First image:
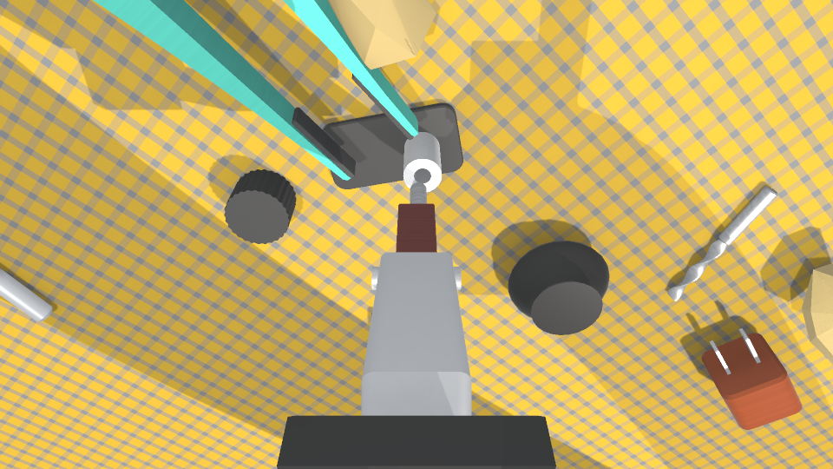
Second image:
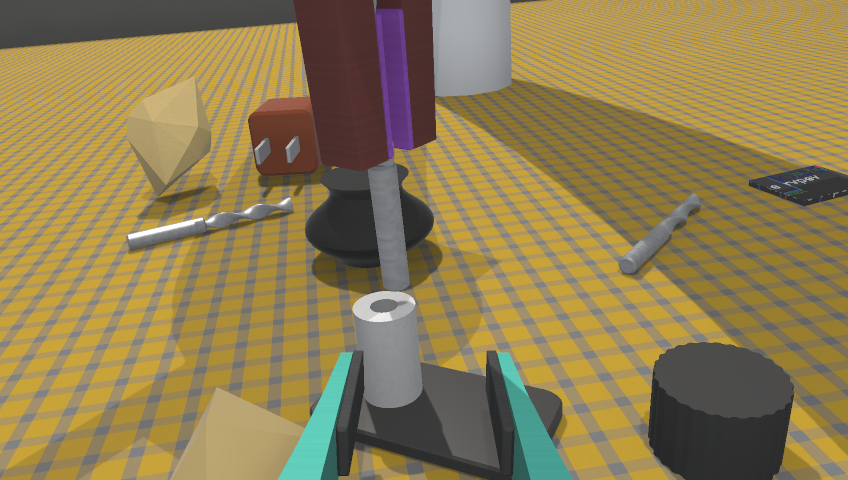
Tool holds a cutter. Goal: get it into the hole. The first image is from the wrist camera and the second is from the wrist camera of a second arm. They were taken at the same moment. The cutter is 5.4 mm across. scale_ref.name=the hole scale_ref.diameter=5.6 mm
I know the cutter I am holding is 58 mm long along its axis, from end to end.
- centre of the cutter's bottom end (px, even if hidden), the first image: (418, 188)
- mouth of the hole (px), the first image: (422, 176)
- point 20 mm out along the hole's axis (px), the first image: (423, 208)
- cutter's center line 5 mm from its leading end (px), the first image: (418, 196)
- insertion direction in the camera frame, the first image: [0.00, -0.57, 0.82]
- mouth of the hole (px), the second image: (383, 305)
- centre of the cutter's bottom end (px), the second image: (396, 286)
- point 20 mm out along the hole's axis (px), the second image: (374, 213)
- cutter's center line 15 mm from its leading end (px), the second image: (388, 218)
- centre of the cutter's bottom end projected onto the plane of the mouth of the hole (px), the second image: (398, 301)
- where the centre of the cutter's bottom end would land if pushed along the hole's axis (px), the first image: (418, 183)
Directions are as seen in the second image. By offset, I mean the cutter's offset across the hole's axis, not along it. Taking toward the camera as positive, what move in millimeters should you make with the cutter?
1.2 mm
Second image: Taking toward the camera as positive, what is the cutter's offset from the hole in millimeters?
-1.2 mm
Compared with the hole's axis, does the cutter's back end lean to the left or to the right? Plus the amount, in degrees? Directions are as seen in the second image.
1° left
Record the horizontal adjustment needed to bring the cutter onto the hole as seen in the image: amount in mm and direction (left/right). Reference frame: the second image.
3.0 mm left
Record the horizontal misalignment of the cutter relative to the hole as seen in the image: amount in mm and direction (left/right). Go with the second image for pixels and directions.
3.0 mm right
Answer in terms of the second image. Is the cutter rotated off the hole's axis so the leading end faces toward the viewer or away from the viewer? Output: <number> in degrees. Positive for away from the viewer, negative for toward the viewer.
+1
